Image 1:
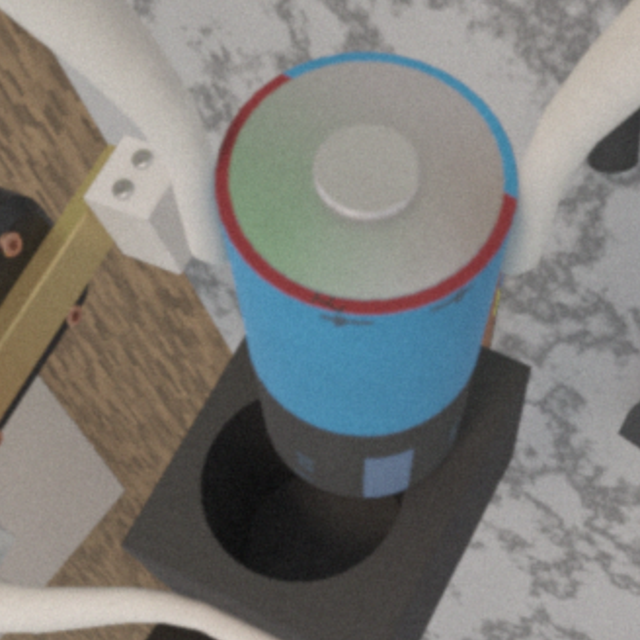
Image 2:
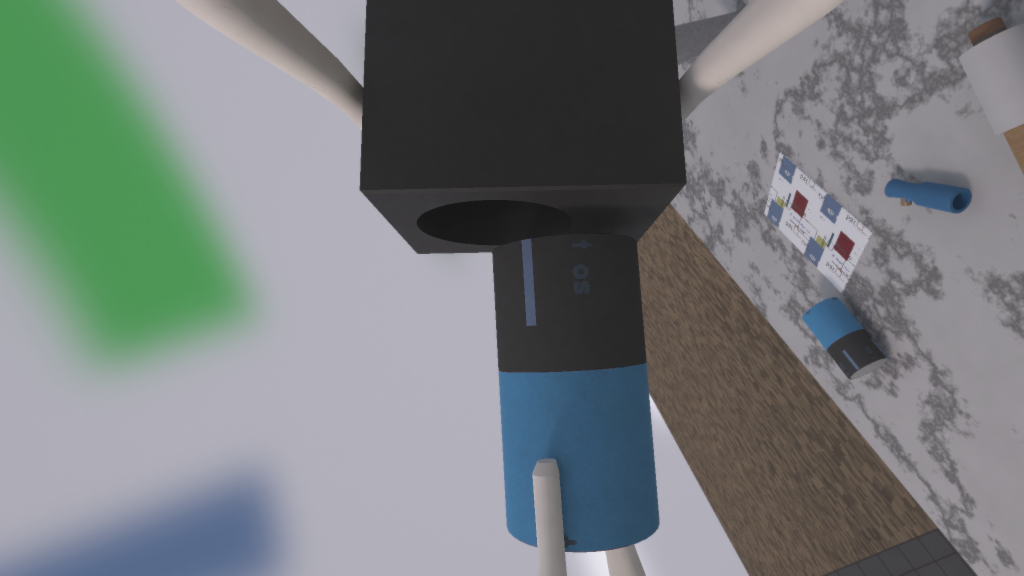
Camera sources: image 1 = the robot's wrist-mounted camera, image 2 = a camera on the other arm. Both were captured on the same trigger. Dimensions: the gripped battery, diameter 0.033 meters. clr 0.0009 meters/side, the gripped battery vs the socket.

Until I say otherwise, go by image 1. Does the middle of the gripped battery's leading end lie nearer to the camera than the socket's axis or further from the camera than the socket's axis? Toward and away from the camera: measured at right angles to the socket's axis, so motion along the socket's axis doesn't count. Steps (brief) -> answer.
Image 1: tip at [362, 404], socket at [302, 481]
Image 2: tip at [563, 247], socket at [495, 225]
Let g be the gap along the axis, d the offset away from image 1's camera, and s the offset to the right in image 1
s ≈ 13.3 mm
In image 1 it looks 8.2 mm out along the axis: 0.35 g + 0.93 d - 0.11 s = 8.2
In image 2 it looks 4.9 mm out along the axis: 0.96 g - 0.21 d + 0.2 s = 4.9
Solving: g = 4.3 mm, d = 8.8 mm
=> further

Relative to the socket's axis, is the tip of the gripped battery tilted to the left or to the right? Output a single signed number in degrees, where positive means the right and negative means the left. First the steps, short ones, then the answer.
Tip at [362, 404]
50 mm back along its center line: [365, 233]
If it were straight, that would be at [332, 234]
The difference has a component of 32.8 px to the right
At about 8.43 px/mm, that's 32.8 / 8.43 = 3.9 mm
Its rear end leans asin(3.9 / 50) = 4° that way, so its tip points to the left
=> -4

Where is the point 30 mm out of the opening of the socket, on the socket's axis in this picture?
[273, 411]

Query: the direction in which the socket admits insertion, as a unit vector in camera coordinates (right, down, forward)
[0.06, 0.27, 0.96]

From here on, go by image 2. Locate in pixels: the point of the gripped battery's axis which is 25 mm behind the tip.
[570, 356]

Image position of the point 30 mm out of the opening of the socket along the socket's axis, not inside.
[496, 360]

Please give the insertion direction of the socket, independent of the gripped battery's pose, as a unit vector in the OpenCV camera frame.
[-0.02, -0.99, 0.17]

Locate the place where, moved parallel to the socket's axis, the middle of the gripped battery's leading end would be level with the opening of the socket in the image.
[563, 229]

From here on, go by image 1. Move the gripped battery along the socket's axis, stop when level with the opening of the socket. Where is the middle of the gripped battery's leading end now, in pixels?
[364, 414]

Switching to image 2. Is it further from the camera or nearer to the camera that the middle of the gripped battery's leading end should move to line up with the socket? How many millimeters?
4.1 mm nearer
